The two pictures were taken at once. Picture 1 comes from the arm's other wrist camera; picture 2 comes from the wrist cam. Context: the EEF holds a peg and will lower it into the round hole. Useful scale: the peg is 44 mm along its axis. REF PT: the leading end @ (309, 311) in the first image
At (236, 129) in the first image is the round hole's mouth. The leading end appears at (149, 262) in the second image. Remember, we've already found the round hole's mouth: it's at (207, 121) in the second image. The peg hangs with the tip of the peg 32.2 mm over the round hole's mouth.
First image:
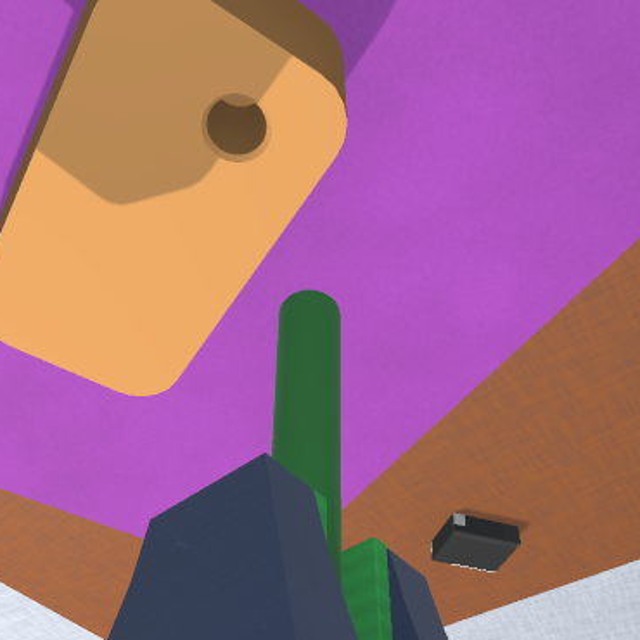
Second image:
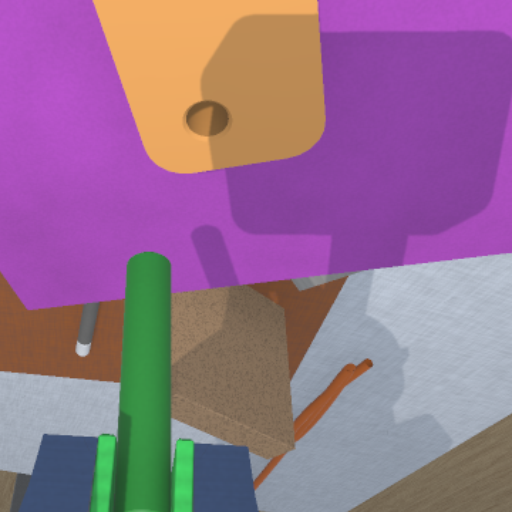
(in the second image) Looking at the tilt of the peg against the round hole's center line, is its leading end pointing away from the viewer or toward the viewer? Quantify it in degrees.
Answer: 0.2° toward
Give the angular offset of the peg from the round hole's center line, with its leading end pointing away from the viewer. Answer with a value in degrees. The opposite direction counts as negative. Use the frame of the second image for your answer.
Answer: -0.2
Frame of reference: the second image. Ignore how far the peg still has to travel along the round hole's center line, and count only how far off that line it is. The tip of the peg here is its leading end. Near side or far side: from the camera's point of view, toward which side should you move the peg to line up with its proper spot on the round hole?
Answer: Near side
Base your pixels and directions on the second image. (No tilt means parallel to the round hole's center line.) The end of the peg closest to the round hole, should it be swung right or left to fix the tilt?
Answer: It should be swung right.
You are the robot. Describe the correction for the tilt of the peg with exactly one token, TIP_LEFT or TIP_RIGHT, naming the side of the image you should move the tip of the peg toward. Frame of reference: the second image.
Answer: TIP_RIGHT
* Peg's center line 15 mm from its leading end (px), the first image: (307, 398)
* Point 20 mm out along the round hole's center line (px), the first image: (231, 221)
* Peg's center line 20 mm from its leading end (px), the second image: (146, 365)
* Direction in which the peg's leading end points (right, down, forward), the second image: [-0.01, -0.80, 0.61]
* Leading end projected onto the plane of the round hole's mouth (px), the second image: (159, 138)
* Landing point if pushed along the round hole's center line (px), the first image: (307, 154)
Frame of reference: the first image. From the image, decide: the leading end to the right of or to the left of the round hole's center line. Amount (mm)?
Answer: 9.8 mm right
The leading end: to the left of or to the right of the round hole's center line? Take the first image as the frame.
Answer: Right
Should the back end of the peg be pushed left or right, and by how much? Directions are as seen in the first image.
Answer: Right, 1.5°
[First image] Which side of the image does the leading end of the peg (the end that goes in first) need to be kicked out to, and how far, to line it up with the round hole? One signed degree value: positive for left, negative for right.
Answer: 1.5°
